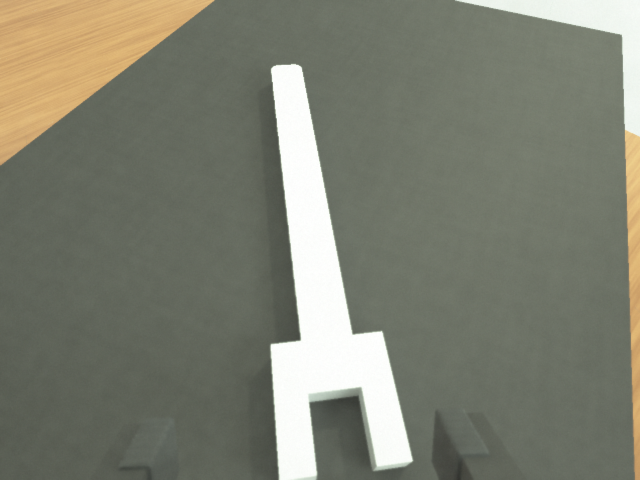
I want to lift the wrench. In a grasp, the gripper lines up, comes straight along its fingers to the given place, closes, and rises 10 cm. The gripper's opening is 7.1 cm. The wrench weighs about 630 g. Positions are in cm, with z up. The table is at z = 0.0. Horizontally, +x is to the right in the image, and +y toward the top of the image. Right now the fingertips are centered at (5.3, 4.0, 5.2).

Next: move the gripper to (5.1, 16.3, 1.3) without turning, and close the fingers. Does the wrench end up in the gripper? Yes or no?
Yes

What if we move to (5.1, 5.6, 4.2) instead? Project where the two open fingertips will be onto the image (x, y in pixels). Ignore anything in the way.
(187, 395) and (409, 388)
